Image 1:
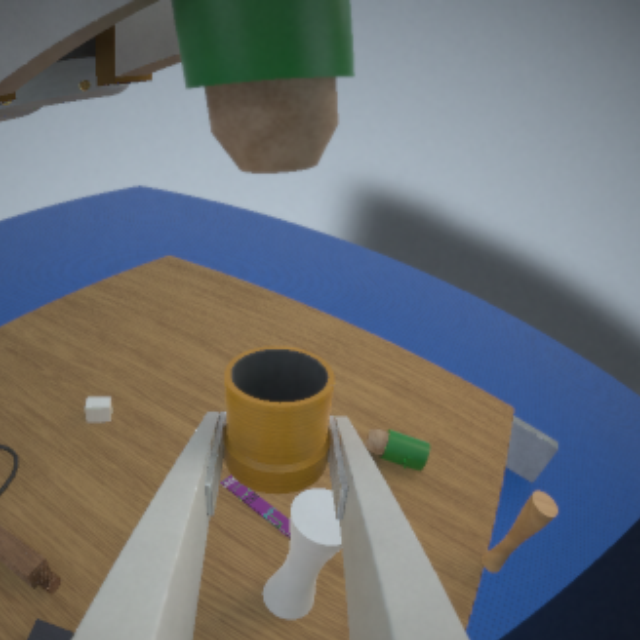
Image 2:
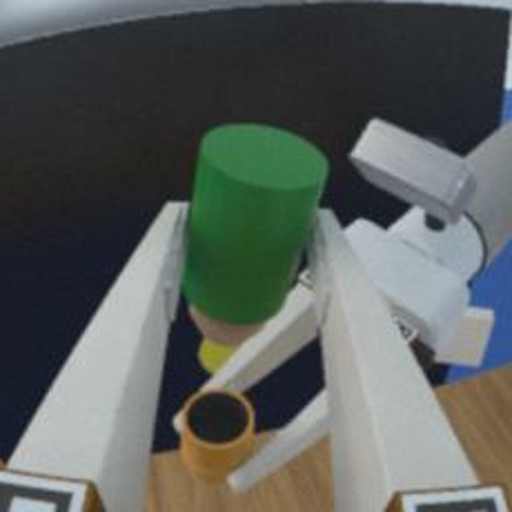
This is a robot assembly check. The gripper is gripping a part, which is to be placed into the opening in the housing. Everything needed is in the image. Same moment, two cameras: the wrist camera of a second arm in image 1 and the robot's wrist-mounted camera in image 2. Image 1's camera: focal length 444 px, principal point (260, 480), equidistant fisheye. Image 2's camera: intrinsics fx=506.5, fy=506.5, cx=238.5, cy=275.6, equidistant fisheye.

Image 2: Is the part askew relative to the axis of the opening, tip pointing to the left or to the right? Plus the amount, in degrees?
Left, 8 degrees
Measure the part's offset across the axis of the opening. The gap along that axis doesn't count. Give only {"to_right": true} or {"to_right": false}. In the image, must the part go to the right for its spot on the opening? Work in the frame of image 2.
{"to_right": false}
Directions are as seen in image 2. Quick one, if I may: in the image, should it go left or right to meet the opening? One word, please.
left
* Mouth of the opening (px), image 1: (279, 373)
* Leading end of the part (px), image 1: (278, 164)
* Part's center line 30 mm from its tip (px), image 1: (265, 40)
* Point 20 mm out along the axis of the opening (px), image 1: (282, 311)
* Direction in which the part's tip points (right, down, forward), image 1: [0.10, 0.60, 0.79]
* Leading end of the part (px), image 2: (225, 327)
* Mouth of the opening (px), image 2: (217, 417)
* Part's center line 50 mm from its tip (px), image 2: (251, 213)
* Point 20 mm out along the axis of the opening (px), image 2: (217, 391)
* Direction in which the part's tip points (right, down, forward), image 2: [-0.17, 0.73, 0.66]
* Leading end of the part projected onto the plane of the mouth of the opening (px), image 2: (224, 417)
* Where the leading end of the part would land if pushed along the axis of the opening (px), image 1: (272, 377)
